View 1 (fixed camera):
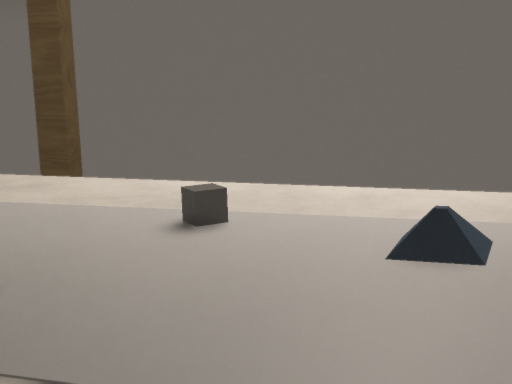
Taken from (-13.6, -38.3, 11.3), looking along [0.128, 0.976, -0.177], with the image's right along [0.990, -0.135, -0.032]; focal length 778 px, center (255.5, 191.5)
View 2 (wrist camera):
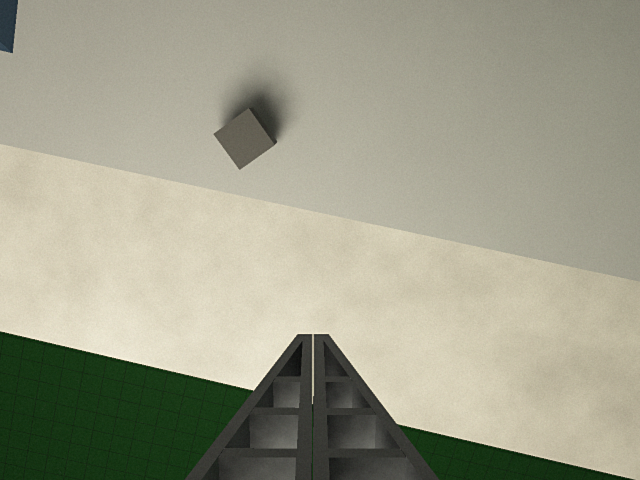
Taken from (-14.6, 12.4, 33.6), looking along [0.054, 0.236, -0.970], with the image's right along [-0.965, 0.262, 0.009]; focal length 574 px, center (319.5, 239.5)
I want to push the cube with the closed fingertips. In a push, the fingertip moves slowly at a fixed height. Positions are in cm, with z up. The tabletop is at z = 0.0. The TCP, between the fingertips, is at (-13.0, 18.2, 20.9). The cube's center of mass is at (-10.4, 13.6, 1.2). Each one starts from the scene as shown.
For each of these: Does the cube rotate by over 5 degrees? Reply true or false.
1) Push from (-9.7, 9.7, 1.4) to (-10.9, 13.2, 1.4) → true
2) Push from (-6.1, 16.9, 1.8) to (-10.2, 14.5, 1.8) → true
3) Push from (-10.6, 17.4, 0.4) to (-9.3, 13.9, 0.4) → true
